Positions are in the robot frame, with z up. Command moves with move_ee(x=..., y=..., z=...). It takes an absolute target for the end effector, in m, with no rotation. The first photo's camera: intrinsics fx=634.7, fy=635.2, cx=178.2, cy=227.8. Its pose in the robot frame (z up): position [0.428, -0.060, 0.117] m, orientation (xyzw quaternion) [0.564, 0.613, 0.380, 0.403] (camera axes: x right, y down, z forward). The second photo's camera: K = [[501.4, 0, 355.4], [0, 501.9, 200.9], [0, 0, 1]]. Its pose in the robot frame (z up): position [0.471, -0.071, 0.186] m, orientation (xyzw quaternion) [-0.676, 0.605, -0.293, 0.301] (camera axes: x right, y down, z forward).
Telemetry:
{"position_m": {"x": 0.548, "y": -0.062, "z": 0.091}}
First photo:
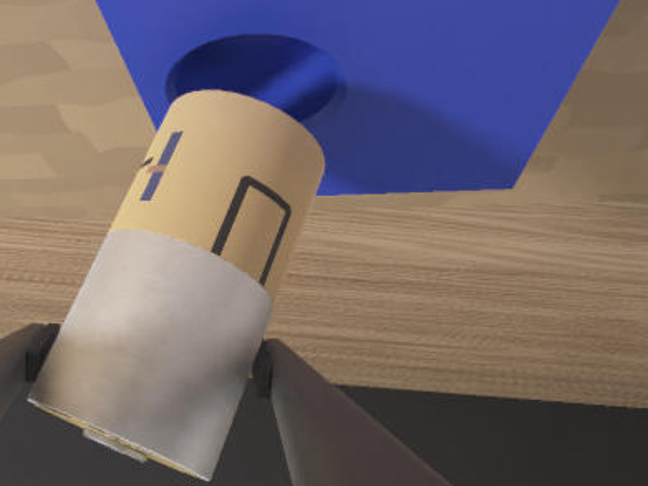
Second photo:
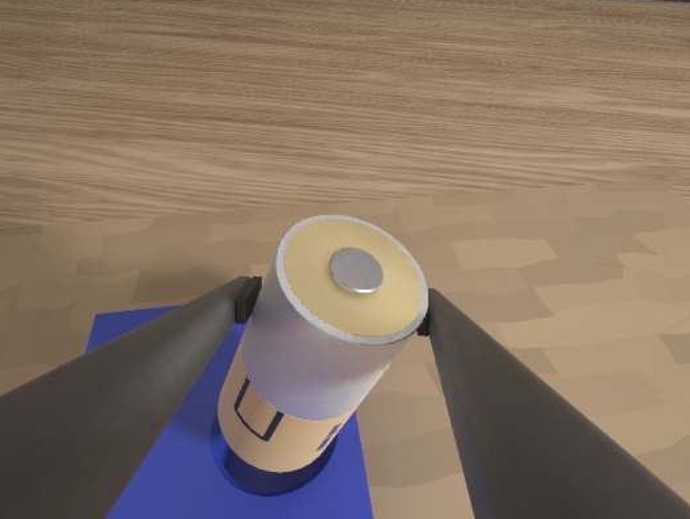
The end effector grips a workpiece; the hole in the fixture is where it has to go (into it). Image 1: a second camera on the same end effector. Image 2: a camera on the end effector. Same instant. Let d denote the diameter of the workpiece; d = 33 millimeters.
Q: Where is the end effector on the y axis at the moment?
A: -0.062

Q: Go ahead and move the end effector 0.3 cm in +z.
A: move_ee(x=0.548, y=-0.062, z=0.094)
